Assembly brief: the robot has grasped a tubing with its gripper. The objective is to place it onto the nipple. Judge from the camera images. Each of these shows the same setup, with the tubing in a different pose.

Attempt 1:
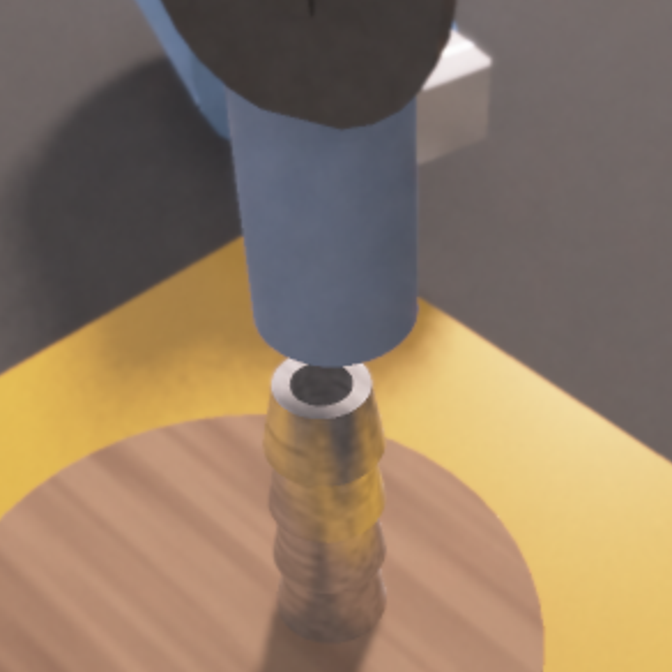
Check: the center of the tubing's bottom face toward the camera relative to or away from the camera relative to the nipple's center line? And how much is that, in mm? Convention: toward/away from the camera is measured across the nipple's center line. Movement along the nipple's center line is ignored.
Away, 2.8 mm

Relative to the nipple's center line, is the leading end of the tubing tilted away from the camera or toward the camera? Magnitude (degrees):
Away, 2.5 degrees
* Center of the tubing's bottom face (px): [336, 310]
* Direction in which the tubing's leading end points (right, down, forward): [0.00, 0.63, 0.77]
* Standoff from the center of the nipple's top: 5.5 mm

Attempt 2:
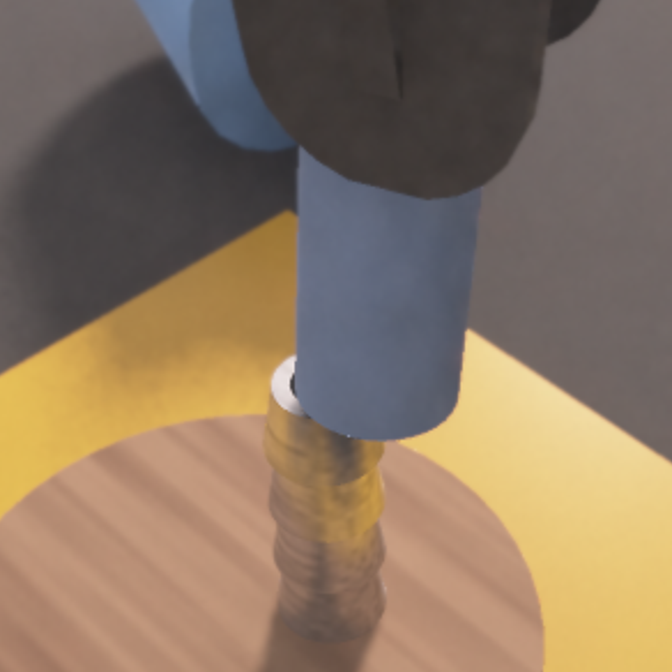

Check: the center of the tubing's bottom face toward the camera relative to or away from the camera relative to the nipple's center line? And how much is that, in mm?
Toward, 1.9 mm

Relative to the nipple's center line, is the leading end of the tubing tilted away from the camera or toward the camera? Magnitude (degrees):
Toward, 5.7 degrees
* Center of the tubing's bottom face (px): [377, 390]
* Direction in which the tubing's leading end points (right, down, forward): [-0.07, 0.74, 0.67]
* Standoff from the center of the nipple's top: 0.9 mm

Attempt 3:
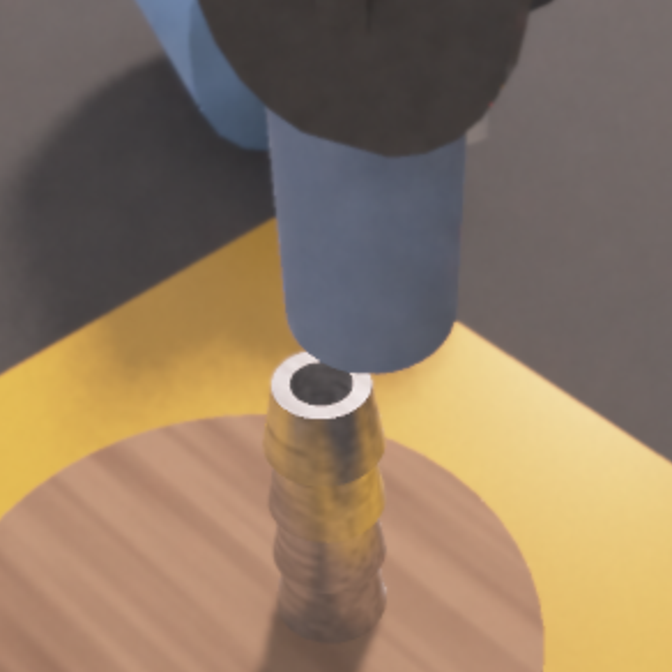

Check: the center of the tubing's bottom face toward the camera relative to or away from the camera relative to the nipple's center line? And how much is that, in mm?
Toward, 0.6 mm

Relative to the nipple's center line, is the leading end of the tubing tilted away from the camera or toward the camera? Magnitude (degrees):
Away, 9.3 degrees
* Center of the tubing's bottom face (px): [371, 308]
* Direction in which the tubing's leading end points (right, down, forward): [-0.02, 0.54, 0.84]
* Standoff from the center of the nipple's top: 8.5 mm

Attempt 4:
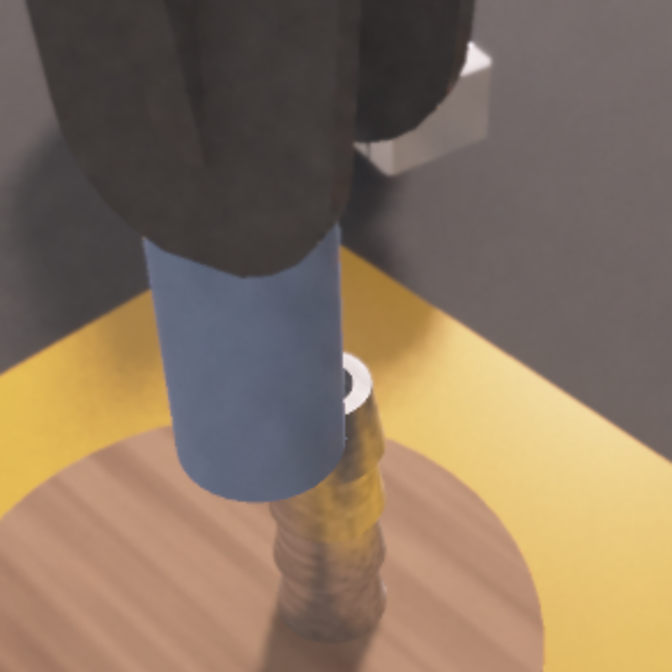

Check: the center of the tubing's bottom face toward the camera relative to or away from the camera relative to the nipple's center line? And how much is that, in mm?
Toward, 6.4 mm

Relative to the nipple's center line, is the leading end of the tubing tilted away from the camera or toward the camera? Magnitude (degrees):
0.0 degrees
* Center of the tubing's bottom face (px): [261, 442]
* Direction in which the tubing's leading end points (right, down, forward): [-0.02, 0.67, 0.74]
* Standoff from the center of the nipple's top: 0.1 mm

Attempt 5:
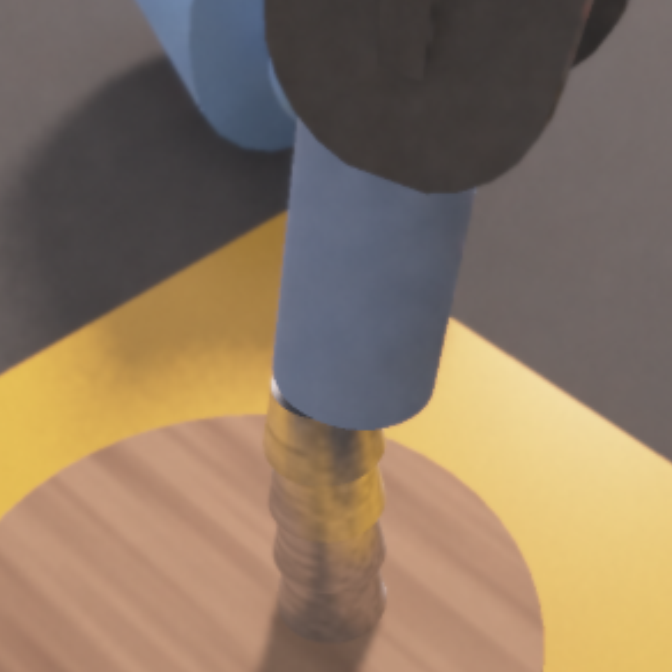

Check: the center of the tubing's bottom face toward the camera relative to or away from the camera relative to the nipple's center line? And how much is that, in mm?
Toward, 0.5 mm

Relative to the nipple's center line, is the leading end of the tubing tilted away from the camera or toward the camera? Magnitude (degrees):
Toward, 1.2 degrees
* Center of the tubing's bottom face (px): [353, 375]
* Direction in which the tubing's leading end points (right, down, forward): [-0.15, 0.68, 0.72]
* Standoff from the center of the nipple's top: 1.3 mm

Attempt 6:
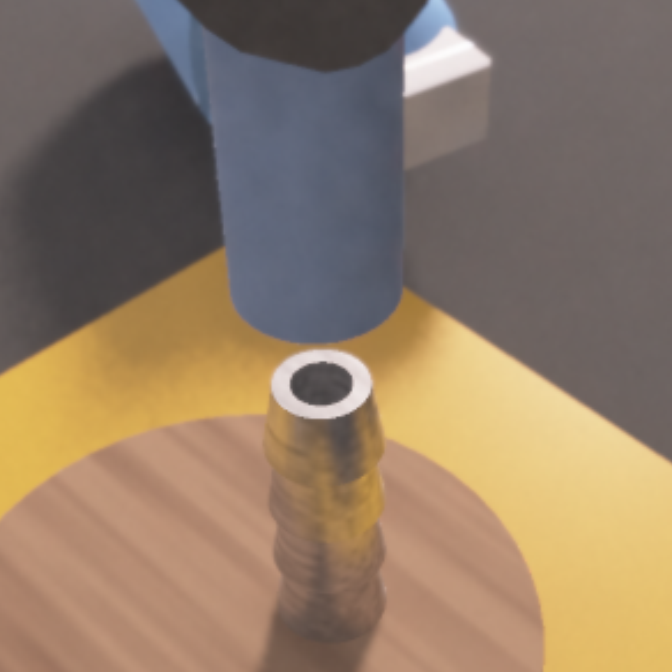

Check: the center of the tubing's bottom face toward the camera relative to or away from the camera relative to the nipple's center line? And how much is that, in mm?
0.0 mm

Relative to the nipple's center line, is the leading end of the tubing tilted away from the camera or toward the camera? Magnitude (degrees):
0.0 degrees
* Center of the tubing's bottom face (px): [316, 288]
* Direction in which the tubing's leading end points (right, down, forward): [-0.02, 0.67, 0.74]
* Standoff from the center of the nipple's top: 10.2 mm

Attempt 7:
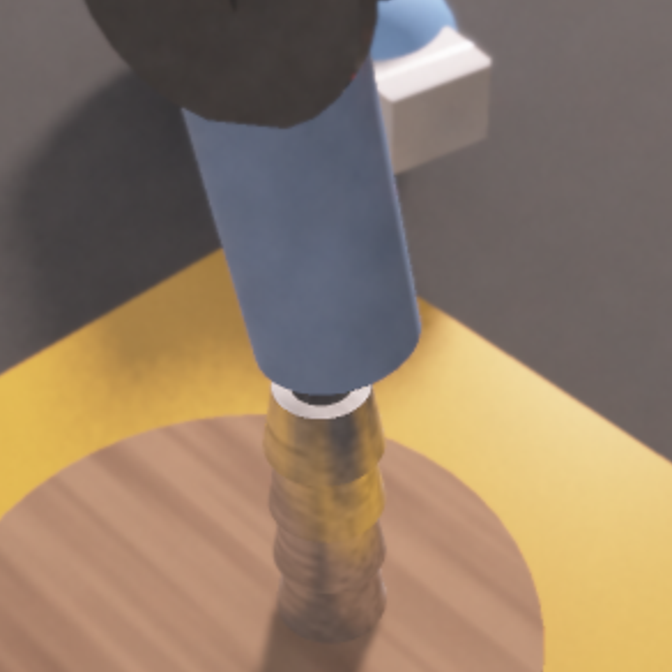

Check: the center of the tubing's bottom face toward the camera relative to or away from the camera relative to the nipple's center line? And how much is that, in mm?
Toward, 1.2 mm

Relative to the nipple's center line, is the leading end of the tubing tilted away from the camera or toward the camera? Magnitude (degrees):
Toward, 3.0 degrees
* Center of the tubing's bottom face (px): [338, 340]
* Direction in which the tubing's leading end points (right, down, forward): [0.14, 0.69, 0.71]
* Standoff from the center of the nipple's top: 5.8 mm

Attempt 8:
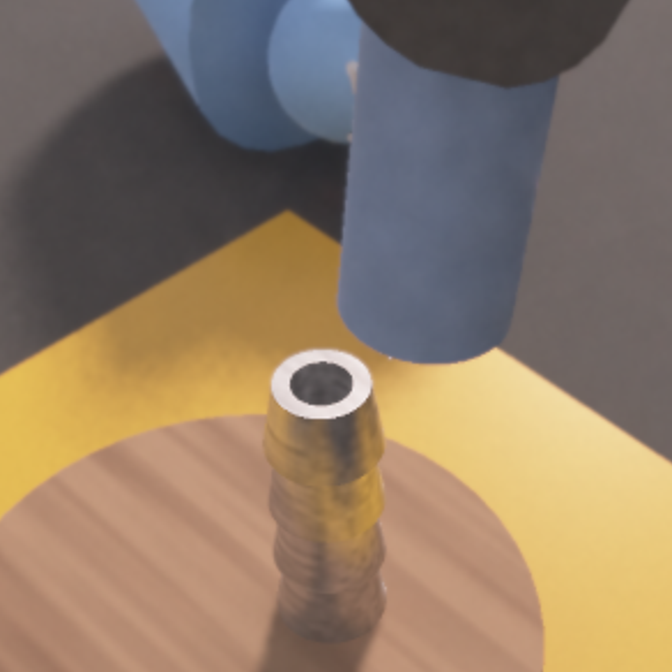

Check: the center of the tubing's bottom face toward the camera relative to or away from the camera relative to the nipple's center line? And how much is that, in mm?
Toward, 3.1 mm

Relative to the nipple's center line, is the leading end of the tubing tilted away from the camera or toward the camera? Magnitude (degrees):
Toward, 2.2 degrees
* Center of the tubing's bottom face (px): [424, 309]
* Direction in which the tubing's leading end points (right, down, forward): [-0.11, 0.69, 0.71]
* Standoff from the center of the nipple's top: 10.6 mm
